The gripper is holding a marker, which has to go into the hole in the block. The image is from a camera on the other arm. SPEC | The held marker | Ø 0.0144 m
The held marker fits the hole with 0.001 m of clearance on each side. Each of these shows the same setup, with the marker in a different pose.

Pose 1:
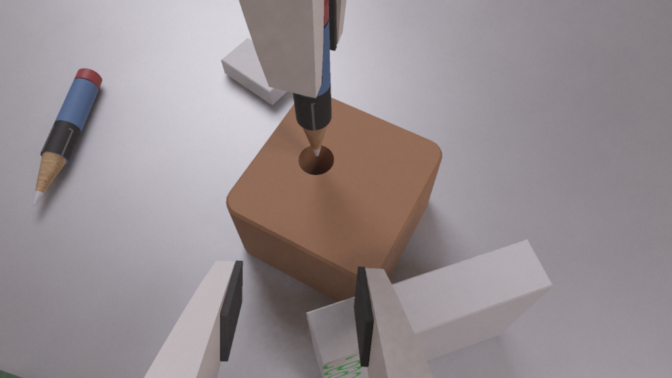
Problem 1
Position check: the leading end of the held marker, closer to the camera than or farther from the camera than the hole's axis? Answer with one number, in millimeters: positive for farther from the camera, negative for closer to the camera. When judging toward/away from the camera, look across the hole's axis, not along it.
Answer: -1

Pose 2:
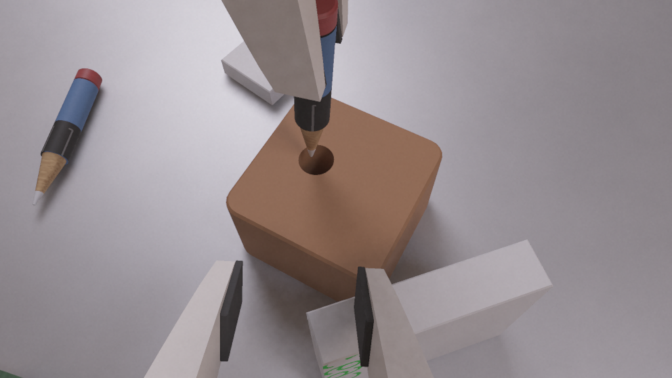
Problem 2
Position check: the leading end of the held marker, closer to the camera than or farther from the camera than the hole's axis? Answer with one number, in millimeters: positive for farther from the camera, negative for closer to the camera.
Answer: 1

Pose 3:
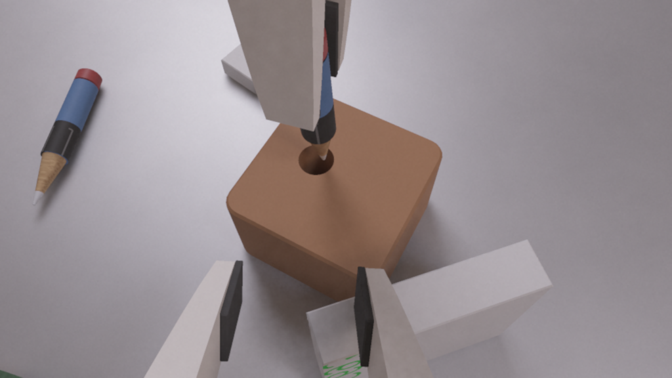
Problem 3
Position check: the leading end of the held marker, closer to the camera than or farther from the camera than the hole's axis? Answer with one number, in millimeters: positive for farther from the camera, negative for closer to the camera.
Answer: -1

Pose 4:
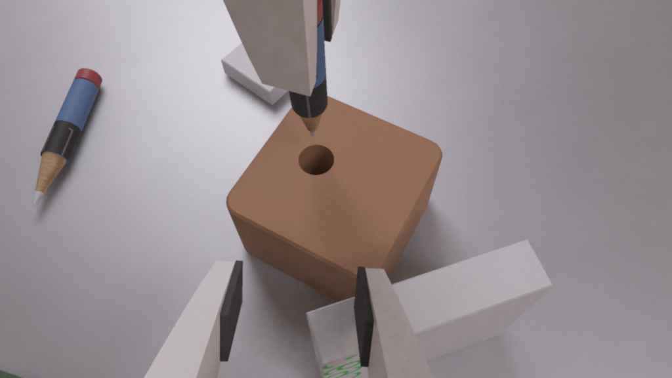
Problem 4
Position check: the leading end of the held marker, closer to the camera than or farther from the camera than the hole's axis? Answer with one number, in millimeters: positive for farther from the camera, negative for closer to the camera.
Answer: 5

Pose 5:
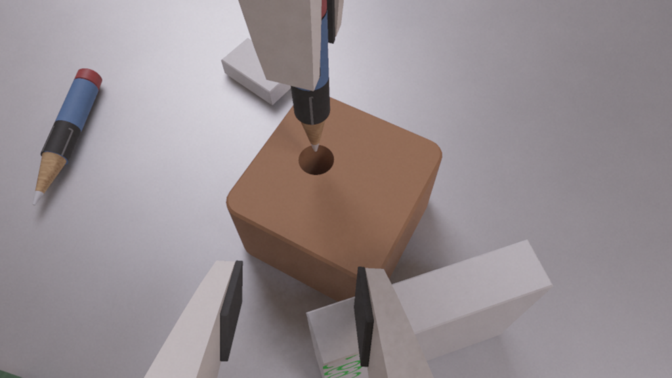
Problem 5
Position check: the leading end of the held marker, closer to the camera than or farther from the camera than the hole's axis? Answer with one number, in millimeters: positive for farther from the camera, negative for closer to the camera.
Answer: 0

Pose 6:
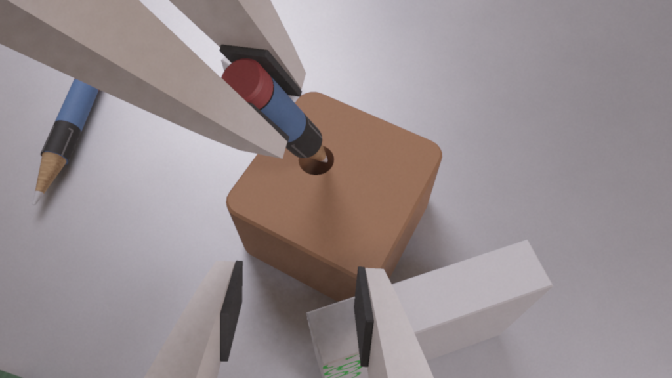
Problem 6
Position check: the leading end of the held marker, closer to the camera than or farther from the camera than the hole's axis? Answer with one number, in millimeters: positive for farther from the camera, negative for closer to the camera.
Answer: -2

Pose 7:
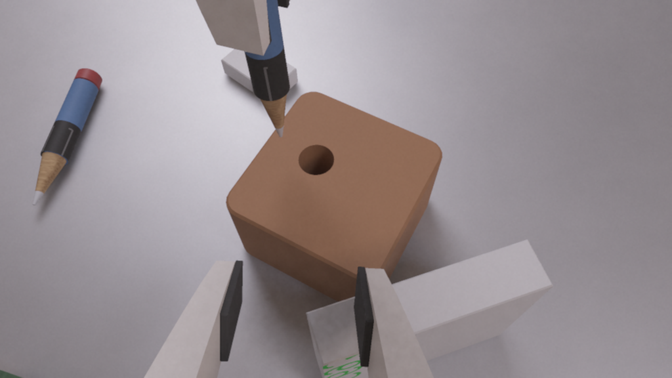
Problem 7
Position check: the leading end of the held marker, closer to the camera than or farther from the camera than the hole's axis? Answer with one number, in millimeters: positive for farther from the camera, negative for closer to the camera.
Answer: 5

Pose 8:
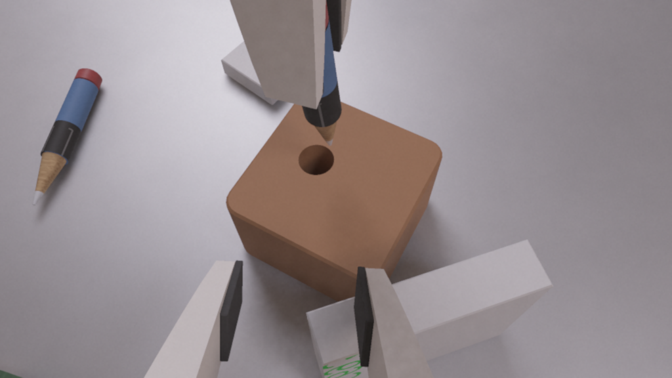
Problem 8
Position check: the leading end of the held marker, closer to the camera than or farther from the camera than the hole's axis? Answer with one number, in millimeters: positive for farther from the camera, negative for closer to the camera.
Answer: -2
